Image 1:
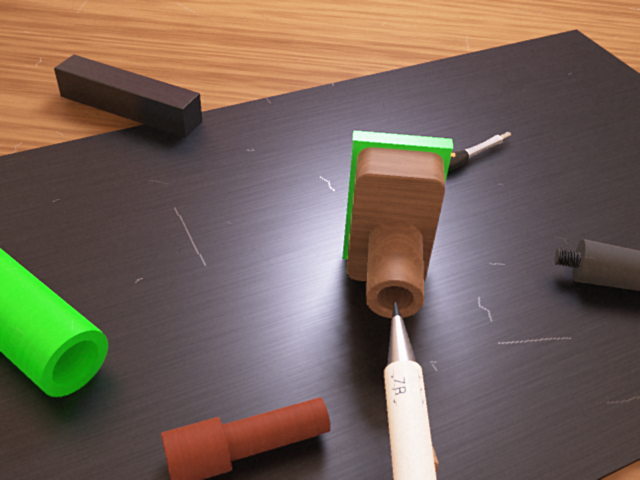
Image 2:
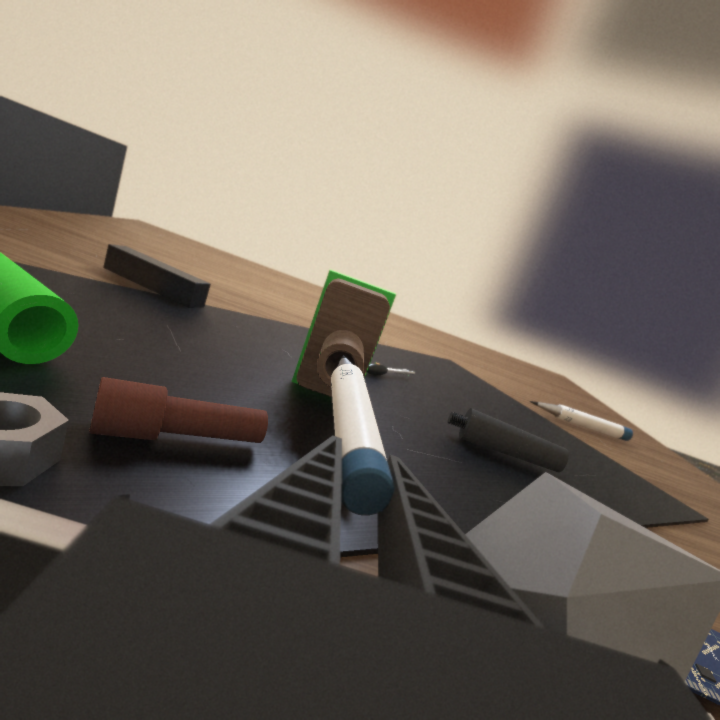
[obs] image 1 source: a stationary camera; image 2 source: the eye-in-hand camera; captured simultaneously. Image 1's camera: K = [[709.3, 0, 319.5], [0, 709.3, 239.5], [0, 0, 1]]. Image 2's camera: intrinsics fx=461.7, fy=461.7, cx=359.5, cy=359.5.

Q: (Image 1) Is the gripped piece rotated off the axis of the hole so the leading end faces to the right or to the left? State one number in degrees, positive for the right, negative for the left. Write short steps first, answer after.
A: Leading end at (395, 303)
50 mm back along its center line: (405, 398)
If it were straight, that would be at (394, 397)
The difference has a component of 11.7 px to the right
At about 2.49 px/mm, that's 11.7 / 2.49 = 4.7 mm
Its rear end leans asin(4.7 / 50) = 5° that way, so its leading end points to the left
So: -5
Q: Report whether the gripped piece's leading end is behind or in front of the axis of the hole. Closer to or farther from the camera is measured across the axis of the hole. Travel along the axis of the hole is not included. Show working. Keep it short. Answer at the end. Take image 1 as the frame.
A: Image 1: leading end at (395, 303), hole at (394, 300)
Image 2: leading end at (343, 357), hole at (340, 366)
Let g be the gap along the axis, d the offset away from image 1's camera, and s the offset to the right in image 1
s ≈ 0.2 mm
In image 1 it looks 1.5 mm out along the axis: 0.75 g + 0.66 d = 1.5
In image 2 it looks -5.6 mm out along the axis: 0.27 g + 0.96 d + 0.08 s = -5.6
Solving: g = 9.5 mm, d = -8.5 mm
So: In front
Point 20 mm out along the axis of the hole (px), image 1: (394, 333)
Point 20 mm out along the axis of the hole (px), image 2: (338, 376)
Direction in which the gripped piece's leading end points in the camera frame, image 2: [-0.09, -0.30, 0.95]
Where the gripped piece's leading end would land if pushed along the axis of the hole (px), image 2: (343, 352)
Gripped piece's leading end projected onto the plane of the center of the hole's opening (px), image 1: (395, 288)
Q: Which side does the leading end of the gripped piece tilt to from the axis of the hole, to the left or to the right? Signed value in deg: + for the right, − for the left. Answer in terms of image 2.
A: -5
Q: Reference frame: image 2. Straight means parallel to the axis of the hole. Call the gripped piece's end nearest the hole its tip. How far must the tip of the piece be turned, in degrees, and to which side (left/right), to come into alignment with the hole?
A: 5 degrees, right
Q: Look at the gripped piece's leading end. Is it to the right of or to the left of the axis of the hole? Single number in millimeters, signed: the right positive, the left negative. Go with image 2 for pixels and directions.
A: 2.2
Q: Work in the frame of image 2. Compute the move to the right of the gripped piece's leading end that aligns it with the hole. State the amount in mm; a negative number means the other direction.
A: -2.2
